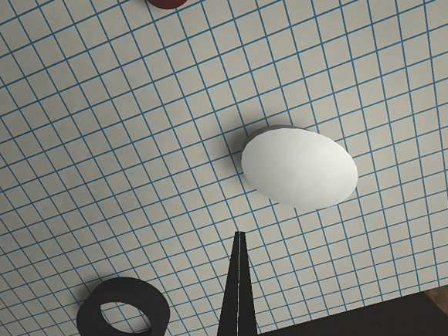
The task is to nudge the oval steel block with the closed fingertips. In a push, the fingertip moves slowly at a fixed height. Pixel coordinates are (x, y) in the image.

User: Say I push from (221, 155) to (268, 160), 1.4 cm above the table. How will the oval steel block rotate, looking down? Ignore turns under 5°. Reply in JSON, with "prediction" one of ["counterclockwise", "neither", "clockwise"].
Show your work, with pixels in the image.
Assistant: In the image, it goes mostly right.
The center of mass is at (294, 164).
The push's line passes through the center of mass.
Pushing right, through the center of mass, slides it with almost no turn.
Answer: {"prediction": "neither"}
